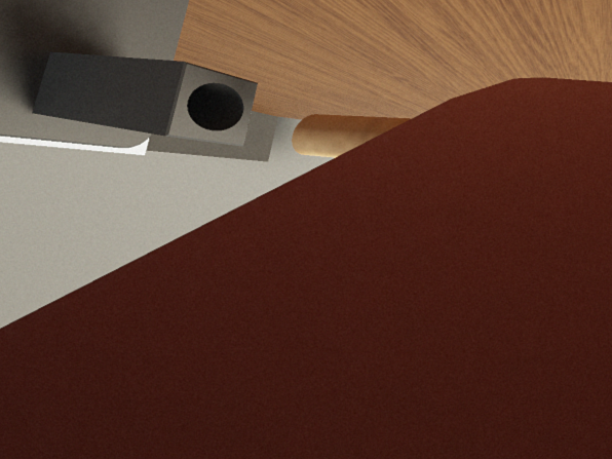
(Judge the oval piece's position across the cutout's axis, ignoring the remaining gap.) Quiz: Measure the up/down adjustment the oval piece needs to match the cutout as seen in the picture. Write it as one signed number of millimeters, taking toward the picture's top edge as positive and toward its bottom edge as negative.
+3.2 mm
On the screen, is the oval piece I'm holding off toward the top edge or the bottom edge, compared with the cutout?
bottom
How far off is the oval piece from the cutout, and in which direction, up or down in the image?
3.2 mm down
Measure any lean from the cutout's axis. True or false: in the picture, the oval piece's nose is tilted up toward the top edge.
False
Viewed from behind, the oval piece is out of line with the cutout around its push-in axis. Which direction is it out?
Counterclockwise
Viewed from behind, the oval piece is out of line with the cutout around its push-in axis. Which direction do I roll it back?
Clockwise
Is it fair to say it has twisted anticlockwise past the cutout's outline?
Yes
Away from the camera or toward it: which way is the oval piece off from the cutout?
away
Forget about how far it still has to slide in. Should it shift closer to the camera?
Yes
